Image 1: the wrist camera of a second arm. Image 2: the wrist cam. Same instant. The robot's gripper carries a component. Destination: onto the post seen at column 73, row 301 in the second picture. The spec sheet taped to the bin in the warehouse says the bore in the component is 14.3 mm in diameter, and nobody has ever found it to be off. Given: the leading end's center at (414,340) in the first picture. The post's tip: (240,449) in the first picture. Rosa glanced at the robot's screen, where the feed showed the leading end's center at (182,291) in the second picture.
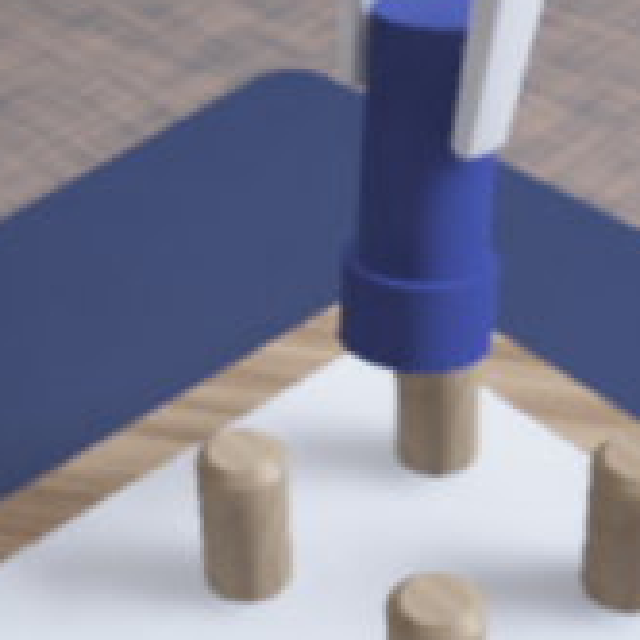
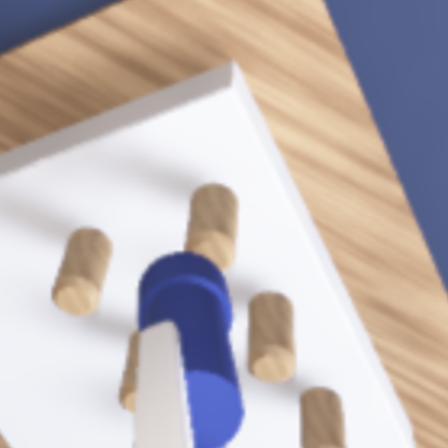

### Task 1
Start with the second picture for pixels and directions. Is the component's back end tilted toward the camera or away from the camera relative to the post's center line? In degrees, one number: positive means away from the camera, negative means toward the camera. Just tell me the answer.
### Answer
-13
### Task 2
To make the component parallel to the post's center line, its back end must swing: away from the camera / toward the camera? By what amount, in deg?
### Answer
13° away
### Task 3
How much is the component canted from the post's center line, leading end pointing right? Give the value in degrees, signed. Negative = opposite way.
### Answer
-5
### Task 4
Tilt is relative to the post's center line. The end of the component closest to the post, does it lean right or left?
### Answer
It leans left.
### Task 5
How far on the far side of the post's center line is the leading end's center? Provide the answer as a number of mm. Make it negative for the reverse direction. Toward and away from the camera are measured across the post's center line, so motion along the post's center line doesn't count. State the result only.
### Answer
-15.2
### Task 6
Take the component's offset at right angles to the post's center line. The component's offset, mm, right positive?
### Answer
26.3 mm
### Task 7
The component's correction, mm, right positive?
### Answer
-26.3 mm
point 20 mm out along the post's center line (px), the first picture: (232,339)
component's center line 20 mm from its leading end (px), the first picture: (423,213)
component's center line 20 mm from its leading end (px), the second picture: (186,333)
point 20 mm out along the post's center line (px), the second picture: (57,354)
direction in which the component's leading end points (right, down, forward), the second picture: [0.01, -0.31, 0.95]
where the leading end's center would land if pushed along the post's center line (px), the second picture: (184,279)
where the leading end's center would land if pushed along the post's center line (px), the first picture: (414,366)
